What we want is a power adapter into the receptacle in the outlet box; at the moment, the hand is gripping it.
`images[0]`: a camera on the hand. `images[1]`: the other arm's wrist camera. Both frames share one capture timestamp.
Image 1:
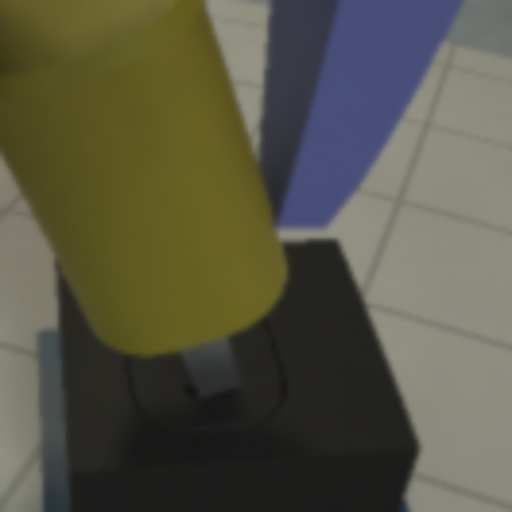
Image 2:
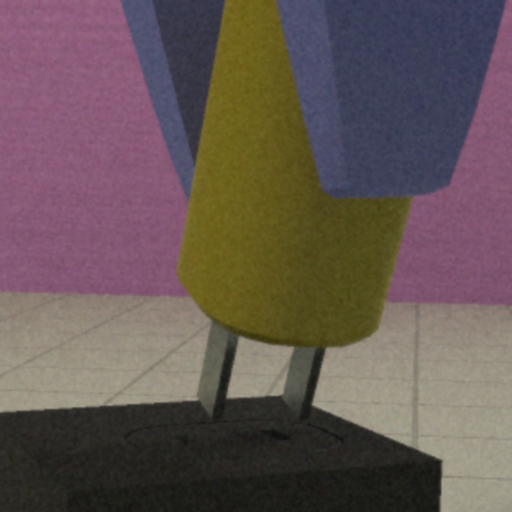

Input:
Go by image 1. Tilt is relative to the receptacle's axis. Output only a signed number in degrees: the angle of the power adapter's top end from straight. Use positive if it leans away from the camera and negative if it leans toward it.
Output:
-8
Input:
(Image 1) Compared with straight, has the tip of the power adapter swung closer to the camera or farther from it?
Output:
farther
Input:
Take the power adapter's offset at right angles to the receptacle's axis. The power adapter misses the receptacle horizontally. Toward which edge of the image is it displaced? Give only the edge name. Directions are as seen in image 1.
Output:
right
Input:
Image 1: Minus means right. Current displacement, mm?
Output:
-2 mm
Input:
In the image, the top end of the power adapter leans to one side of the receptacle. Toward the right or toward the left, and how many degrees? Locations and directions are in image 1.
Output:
Toward the left, 17°
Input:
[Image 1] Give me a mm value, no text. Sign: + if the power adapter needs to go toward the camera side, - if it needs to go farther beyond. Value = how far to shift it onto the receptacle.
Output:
-3
